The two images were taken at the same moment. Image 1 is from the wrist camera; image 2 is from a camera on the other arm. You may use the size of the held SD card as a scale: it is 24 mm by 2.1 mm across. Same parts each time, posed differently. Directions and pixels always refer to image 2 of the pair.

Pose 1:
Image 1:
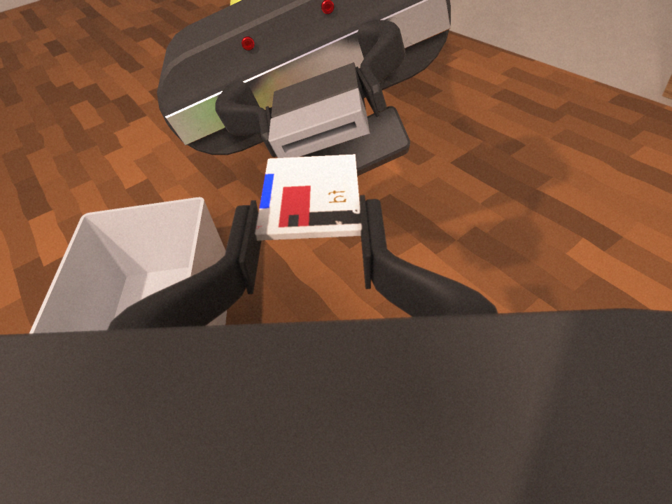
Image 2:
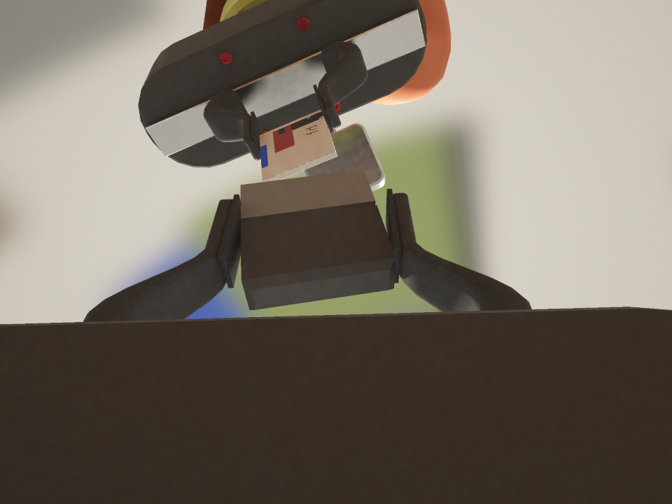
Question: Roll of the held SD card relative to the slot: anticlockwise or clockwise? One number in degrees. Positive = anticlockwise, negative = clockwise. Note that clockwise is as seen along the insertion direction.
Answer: -17
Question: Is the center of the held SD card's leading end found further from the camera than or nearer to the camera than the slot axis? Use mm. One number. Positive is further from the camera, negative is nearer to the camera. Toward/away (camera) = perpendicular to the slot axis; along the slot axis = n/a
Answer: 6.9
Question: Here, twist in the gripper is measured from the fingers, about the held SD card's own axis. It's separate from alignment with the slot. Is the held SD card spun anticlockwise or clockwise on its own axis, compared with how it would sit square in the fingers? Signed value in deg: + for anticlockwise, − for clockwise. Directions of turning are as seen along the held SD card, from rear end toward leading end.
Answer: 0
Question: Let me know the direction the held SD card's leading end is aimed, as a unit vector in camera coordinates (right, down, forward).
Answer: [0.16, 0.63, -0.76]

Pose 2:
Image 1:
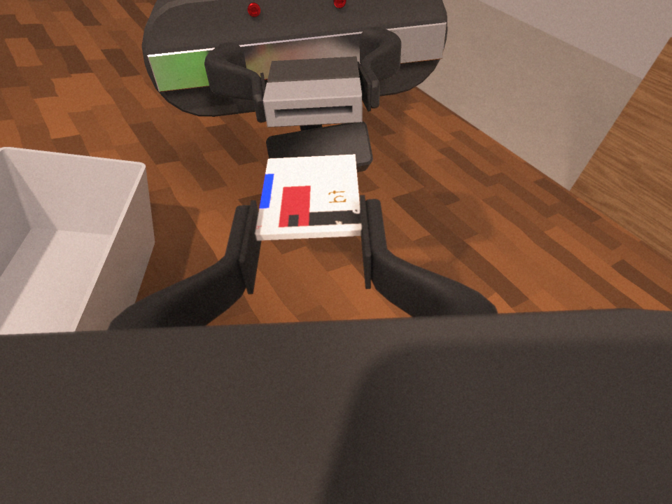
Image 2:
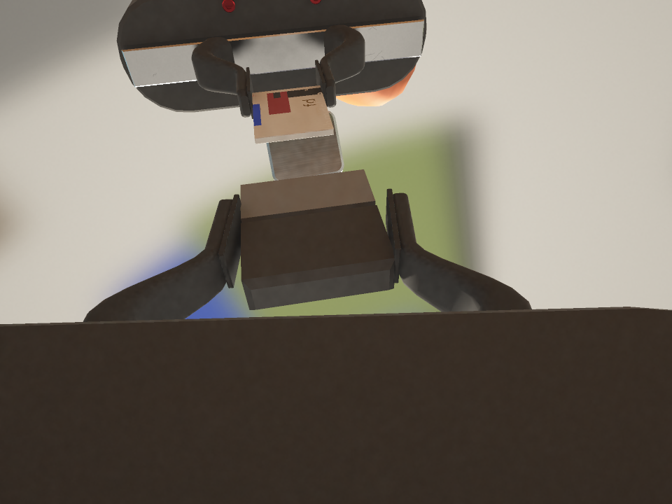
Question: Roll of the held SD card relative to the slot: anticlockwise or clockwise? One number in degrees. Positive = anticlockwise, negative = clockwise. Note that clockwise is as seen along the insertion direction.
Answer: 0
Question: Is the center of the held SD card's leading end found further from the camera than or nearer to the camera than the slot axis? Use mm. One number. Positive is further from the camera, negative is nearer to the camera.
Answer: -0.4
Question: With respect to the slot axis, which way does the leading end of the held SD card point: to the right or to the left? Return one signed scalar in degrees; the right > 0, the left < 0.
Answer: 0
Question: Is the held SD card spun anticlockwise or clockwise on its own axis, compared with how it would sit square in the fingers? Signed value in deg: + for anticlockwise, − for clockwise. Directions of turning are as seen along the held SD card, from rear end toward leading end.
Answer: 0
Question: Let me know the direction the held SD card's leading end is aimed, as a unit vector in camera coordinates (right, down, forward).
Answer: [0.16, 0.68, -0.72]
